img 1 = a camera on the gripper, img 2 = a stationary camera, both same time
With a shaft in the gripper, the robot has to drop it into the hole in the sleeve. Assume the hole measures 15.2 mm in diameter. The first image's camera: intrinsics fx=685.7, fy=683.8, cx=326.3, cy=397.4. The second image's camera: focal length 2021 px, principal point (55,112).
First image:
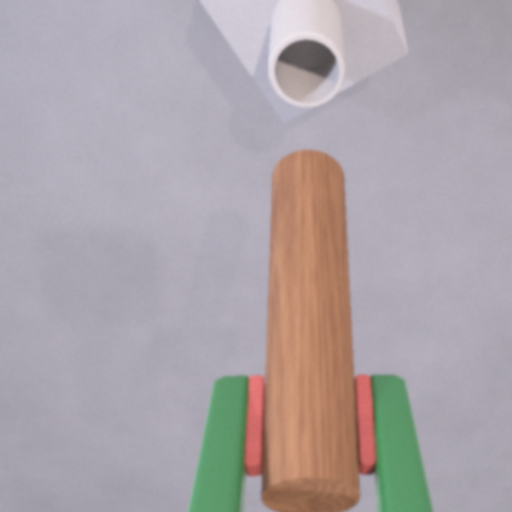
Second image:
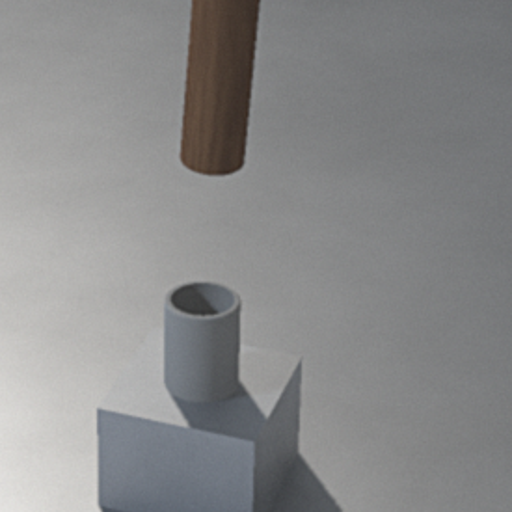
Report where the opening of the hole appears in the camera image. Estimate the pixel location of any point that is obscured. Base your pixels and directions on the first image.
(307,72)
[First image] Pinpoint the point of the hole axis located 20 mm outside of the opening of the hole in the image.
(307,119)
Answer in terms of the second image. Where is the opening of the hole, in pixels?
(202,299)
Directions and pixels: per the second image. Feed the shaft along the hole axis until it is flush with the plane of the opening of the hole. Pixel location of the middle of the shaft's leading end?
(210,303)
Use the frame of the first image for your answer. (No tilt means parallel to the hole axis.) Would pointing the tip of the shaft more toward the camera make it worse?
Yes
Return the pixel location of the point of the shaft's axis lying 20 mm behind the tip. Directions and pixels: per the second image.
(218,81)
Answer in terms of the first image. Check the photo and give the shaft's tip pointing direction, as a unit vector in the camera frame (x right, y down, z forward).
[-0.02, -0.85, 0.53]
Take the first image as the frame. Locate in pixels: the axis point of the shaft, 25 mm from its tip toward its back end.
(308,272)
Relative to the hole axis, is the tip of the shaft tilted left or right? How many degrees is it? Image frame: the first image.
0.0°
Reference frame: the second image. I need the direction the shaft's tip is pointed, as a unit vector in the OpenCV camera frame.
[-0.04, 0.87, 0.50]
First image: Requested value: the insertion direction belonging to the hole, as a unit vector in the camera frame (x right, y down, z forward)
[-0.02, -0.79, 0.61]
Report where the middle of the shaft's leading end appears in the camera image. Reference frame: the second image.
(212,158)
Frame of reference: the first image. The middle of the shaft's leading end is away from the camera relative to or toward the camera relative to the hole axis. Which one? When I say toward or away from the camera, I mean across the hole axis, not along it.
away
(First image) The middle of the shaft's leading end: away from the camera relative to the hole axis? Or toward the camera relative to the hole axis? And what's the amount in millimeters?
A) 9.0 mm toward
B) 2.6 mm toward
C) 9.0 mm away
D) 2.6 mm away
D
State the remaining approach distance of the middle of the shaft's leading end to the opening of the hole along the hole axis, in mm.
38.1 mm
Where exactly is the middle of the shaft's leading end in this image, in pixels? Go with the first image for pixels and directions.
(308,179)
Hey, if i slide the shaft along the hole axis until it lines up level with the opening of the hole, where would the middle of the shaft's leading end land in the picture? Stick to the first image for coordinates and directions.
(307,83)
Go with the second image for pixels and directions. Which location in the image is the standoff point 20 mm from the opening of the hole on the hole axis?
(203,224)
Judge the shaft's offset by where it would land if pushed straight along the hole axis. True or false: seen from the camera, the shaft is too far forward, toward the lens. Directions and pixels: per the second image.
True
